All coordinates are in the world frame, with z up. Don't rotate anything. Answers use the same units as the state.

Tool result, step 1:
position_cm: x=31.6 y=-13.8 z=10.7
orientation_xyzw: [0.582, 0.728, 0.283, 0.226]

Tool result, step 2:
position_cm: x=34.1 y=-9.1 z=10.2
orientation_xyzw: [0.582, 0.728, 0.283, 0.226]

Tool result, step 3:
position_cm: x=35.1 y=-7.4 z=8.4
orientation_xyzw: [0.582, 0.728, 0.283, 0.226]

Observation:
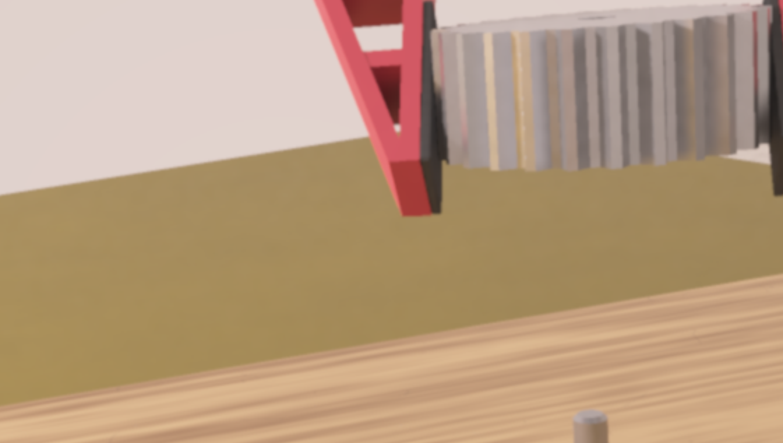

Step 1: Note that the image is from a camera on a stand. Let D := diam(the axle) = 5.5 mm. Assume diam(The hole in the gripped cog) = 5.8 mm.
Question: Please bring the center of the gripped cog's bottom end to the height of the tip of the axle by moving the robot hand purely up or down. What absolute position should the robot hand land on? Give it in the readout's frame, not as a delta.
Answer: x=35.1 y=-7.4 z=4.1
